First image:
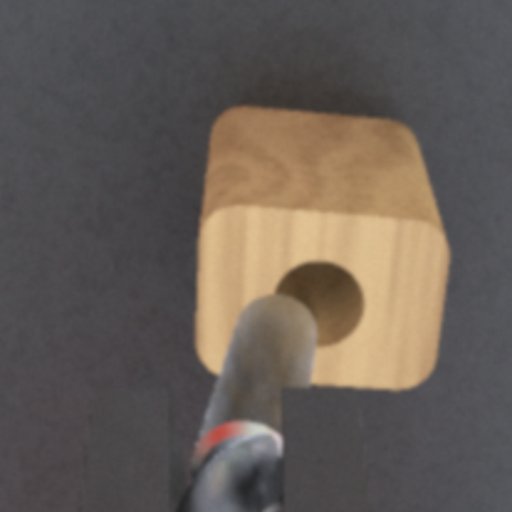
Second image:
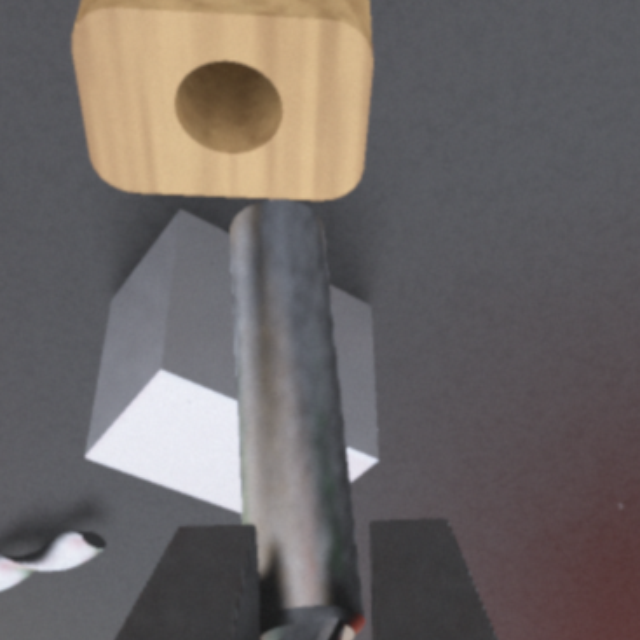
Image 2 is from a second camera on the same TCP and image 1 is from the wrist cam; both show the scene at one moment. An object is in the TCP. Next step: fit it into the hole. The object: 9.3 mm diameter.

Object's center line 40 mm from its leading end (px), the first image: (245, 464)
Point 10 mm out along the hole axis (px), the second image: (223, 169)
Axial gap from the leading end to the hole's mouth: 15.2 mm

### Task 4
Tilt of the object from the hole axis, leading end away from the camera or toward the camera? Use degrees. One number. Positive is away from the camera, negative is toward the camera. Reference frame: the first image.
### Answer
7

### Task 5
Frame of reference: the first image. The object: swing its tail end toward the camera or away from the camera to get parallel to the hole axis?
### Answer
Away
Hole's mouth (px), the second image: (229, 109)
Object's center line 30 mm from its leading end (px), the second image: (296, 494)
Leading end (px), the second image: (276, 225)
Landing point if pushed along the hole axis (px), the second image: (279, 131)

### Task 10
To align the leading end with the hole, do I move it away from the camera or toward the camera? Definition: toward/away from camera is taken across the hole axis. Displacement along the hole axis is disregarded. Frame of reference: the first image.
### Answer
Away

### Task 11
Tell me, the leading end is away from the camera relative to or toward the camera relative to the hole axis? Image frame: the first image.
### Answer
Toward
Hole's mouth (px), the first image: (318, 304)
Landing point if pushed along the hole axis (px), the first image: (276, 281)
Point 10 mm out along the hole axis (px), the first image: (321, 337)
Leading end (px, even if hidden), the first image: (276, 332)
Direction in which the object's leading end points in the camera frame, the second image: [-0.10, -0.86, 0.51]

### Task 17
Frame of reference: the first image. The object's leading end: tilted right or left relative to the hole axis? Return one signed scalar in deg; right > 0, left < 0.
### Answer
4

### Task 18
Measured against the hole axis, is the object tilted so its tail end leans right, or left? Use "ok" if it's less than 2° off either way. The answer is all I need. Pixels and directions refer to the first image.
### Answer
Left

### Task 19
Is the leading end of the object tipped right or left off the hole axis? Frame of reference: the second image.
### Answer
Left

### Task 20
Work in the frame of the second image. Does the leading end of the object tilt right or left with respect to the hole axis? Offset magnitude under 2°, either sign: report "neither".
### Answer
Left
